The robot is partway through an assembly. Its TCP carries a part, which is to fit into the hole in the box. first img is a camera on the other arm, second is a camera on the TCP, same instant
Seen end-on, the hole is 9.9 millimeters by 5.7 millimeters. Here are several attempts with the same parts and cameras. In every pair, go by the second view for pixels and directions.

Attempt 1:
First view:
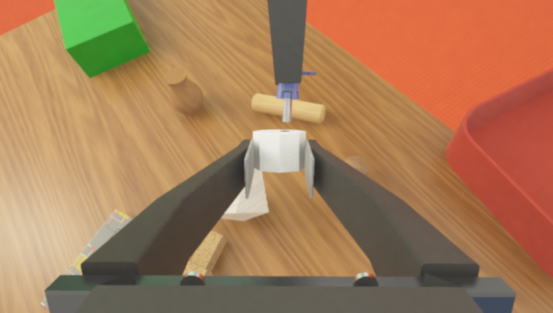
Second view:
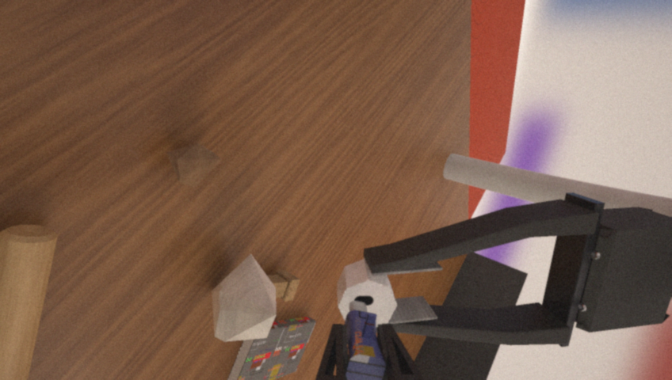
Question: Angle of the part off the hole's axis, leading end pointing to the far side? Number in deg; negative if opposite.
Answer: +2.1
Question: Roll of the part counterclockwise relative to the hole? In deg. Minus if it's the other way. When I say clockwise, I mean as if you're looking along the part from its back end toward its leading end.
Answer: -12.4
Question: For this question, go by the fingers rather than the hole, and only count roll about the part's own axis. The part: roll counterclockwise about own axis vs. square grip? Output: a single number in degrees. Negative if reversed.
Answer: -12.4
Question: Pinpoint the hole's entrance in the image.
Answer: (363, 300)
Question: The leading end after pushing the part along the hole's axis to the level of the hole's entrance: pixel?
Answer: (356, 298)
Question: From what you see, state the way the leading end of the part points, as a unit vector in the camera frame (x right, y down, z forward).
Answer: [-0.01, -0.25, 0.97]

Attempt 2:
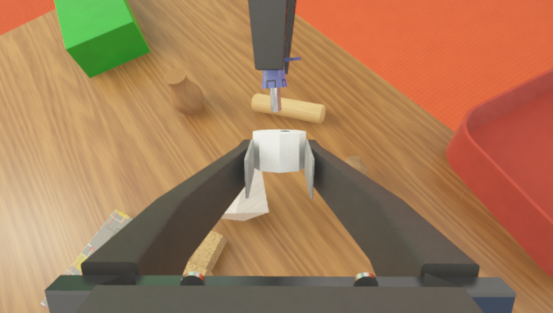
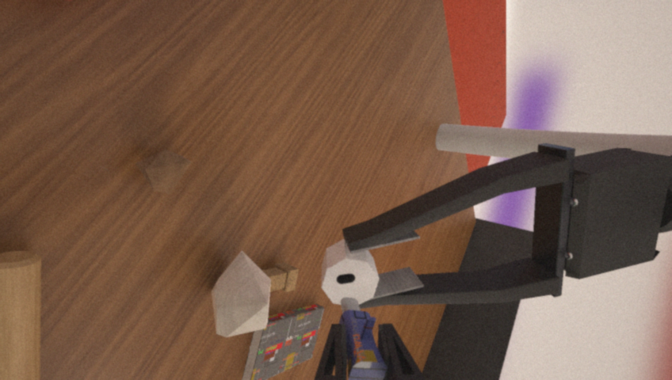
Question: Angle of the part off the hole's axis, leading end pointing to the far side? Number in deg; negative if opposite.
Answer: -3.6
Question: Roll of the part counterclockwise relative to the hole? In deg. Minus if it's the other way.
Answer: -21.8
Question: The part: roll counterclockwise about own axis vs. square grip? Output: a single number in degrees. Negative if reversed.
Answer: -13.6
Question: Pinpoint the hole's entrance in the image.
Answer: (345, 278)
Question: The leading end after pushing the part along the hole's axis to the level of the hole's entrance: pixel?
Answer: (347, 286)
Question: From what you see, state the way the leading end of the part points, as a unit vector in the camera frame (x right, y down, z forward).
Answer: [-0.14, -0.36, 0.92]

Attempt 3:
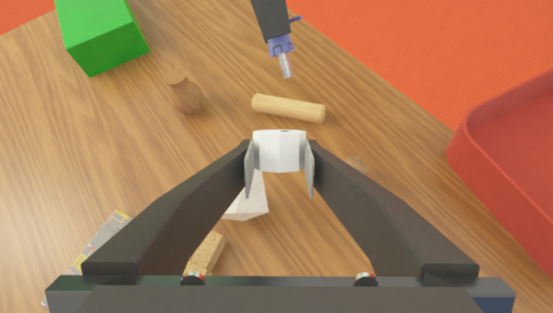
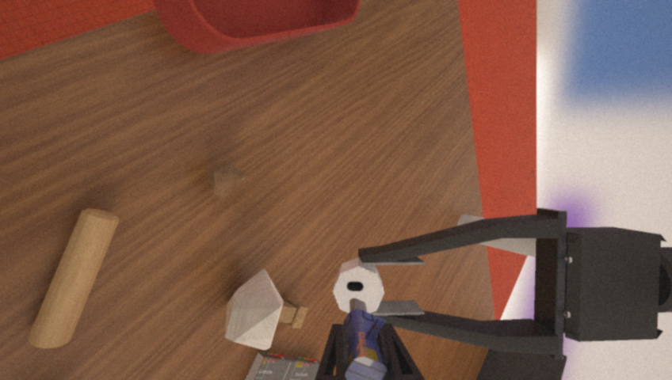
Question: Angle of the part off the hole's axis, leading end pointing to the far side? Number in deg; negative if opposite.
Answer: -15.9
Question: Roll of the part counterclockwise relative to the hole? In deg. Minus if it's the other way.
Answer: -26.5
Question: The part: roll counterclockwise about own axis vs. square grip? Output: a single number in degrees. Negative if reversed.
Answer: -26.5
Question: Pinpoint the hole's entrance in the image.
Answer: (355, 286)
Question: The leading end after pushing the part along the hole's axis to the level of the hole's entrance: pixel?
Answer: (357, 283)
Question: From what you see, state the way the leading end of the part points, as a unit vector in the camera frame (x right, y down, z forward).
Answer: [-0.01, -0.30, 0.95]

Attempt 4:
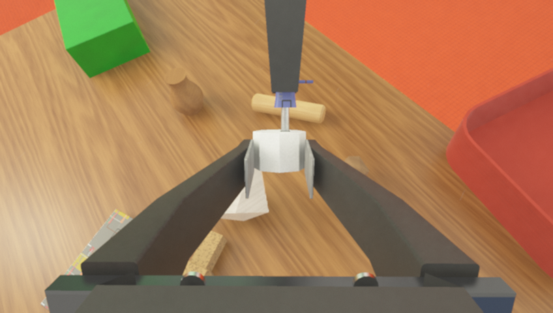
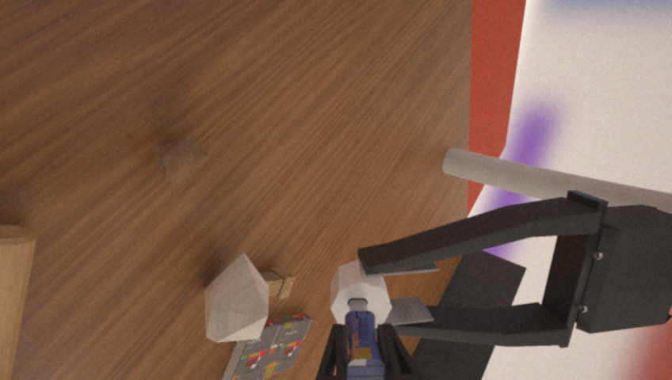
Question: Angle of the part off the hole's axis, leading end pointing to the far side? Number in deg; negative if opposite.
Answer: 0.0
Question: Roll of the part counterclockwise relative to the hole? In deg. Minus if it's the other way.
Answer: 0.0
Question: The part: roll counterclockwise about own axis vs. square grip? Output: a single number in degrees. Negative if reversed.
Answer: 0.0
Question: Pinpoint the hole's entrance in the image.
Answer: (357, 303)
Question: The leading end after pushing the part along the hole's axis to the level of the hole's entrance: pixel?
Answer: (357, 303)
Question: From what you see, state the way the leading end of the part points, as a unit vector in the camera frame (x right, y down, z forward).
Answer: [-0.01, -0.30, 0.95]

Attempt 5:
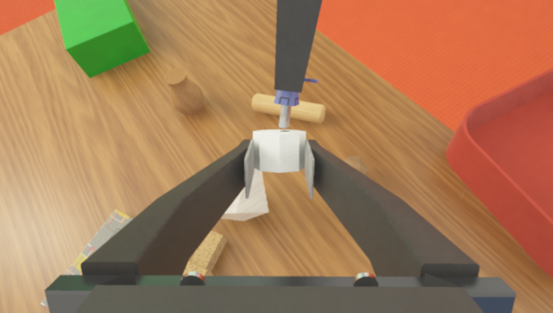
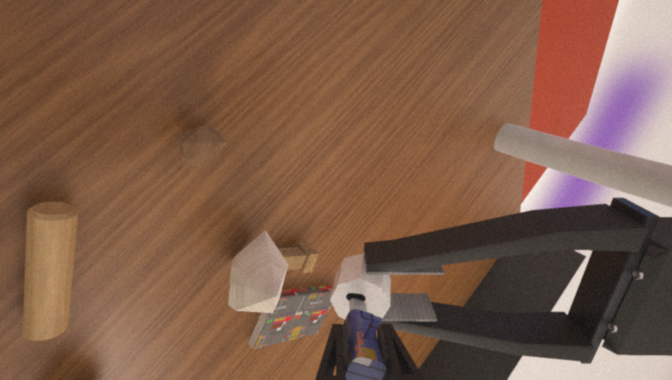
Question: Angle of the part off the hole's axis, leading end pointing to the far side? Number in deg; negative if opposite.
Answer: +7.4
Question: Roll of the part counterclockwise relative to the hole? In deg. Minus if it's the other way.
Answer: -20.3
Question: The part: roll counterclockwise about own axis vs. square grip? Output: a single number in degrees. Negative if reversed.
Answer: -20.3
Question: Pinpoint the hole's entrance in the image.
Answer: (355, 297)
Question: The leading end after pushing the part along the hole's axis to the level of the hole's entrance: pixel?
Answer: (358, 299)
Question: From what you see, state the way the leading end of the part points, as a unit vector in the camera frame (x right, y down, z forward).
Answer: [-0.01, -0.30, 0.95]

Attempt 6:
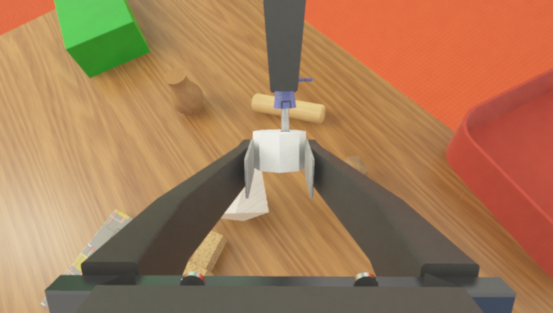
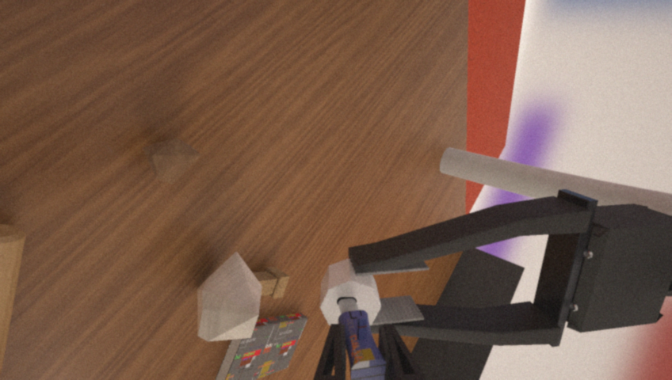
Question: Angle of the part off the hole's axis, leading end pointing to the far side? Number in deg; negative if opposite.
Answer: -2.7
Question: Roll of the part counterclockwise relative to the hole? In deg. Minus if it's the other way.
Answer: 0.0
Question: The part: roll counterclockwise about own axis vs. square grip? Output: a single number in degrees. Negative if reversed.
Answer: -0.2
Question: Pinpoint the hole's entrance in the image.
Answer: (346, 301)
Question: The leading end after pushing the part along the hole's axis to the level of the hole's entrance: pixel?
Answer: (346, 301)
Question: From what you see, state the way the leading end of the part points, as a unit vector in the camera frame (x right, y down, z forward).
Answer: [-0.17, -0.33, 0.93]
